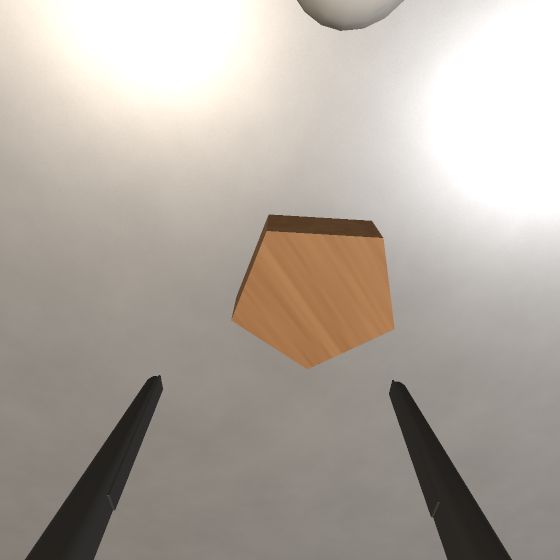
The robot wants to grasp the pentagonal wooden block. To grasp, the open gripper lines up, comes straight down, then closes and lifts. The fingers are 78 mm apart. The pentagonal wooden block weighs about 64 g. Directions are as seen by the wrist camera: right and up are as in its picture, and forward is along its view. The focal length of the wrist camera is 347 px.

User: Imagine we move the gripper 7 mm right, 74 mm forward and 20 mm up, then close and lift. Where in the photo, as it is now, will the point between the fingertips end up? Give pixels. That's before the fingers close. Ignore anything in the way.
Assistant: [290, 308]

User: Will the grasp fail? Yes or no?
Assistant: Yes
